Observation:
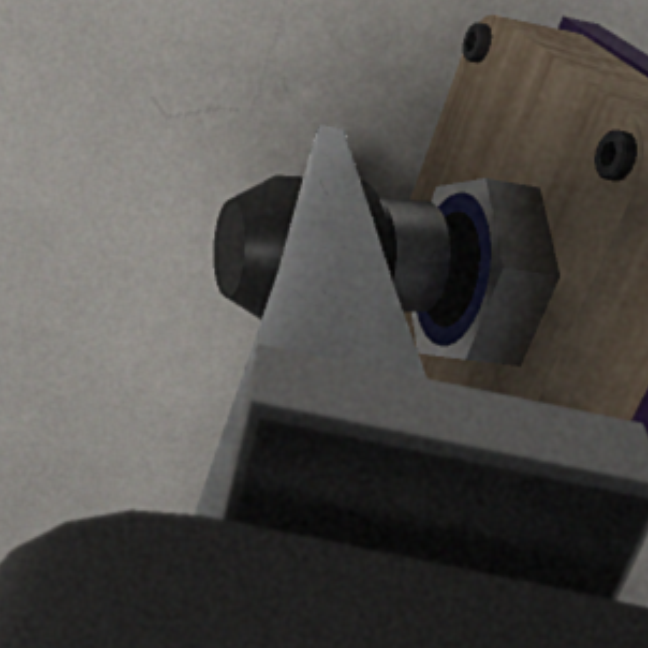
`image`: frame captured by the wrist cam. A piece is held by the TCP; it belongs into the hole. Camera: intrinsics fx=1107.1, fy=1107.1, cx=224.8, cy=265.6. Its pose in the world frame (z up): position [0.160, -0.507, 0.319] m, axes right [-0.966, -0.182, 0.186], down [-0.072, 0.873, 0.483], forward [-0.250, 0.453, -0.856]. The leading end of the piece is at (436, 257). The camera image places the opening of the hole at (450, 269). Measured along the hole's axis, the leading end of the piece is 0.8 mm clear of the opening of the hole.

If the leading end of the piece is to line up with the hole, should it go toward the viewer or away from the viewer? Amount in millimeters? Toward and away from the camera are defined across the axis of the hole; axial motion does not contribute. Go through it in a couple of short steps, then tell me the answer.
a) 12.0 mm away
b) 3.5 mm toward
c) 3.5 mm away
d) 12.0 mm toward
Leading end at (436, 257), hole at (450, 269)
Gap along the axis ≈ 0.8 mm
Pushed straight in, it lands at (441, 257)
Its miss has a component of 10.7 px away from the viewer
Scale that way ≈ 3.03 px/mm
Offset = 10.7 / 3.03 = 3.5 mm
Answer: b

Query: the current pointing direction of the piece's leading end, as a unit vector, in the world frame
[-1.00, 0.00, -0.08]

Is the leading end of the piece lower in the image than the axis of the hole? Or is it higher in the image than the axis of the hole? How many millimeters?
Higher, 1.5 mm

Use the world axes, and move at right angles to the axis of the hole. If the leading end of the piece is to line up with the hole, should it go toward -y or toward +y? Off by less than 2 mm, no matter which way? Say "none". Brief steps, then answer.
Move toward the bottom of the picture ≈ 1.5 mm, along [0.06, 0.90, 0.42]
Move away from the viewer ≈ -3.5 mm, along [0.03, 0.42, -0.91]
y: 1.5 × 0.9 + -3.5 × 0.42 = -0.1 mm
Answer: none

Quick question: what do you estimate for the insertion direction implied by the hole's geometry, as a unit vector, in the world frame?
[-1.00, 0.07, 0.00]

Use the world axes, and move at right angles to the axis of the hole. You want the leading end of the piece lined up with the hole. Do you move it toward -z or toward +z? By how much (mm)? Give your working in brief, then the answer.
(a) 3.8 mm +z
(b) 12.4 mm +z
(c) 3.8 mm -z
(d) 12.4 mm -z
Move toward the bottom of the picture ≈ 1.5 mm, along [0.06, 0.90, 0.42]
Move away from the viewer ≈ -3.5 mm, along [0.03, 0.42, -0.91]
z: 1.5 × 0.42 + -3.5 × -0.91 = 3.8 mm
Answer: a

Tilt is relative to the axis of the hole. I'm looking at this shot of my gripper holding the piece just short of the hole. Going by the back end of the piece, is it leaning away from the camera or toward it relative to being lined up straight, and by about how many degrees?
Toward the camera, 2°

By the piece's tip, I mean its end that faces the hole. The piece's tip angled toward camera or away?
away

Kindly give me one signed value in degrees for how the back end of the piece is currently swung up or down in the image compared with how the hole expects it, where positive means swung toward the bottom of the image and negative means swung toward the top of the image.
+5°

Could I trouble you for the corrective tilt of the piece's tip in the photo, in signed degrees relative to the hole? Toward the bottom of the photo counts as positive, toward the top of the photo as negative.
+5°

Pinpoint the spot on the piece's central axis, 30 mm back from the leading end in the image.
(256, 249)

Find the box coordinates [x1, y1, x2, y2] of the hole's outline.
[422, 211, 480, 327]

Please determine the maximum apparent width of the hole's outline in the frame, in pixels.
117 px

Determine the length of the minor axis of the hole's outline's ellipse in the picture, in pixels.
56 px

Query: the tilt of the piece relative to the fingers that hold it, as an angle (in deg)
70°

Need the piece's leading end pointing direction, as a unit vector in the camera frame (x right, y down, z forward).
[0.95, 0.04, 0.31]

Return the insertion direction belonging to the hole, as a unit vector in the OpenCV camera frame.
[0.95, 0.13, 0.28]
